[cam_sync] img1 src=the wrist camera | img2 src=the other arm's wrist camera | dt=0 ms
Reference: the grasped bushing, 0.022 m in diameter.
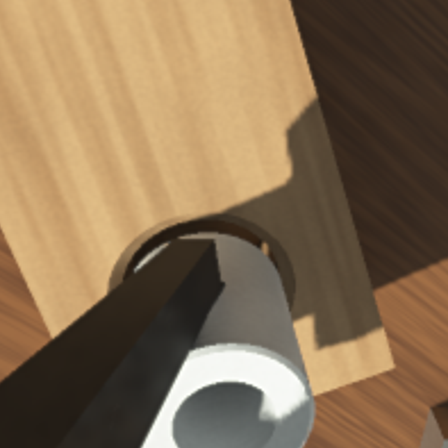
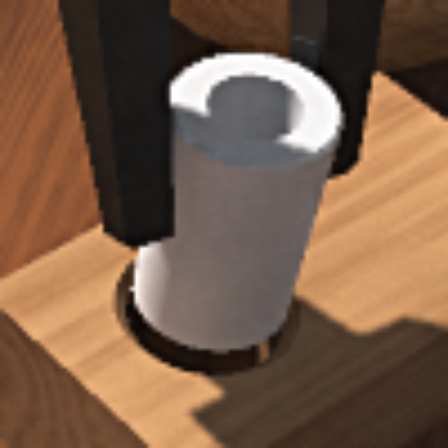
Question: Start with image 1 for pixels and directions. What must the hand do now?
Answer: It's lined up and straight, so slide it straight in.
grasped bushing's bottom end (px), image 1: x=205, y=300
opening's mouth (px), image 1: x=204, y=293
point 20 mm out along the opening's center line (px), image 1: x=215, y=363
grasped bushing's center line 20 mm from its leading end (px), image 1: x=216, y=372
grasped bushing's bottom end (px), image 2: x=211, y=293
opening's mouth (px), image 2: x=206, y=306
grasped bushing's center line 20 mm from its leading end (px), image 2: x=237, y=181
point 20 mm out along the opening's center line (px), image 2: x=232, y=196
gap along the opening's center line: 2.6 mm
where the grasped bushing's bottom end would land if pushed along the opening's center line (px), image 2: x=208, y=306
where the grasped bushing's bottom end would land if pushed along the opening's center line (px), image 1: x=204, y=292

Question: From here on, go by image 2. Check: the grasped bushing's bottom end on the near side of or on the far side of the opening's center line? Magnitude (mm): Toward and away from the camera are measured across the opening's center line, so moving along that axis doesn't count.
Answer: 0.1 mm to the far side
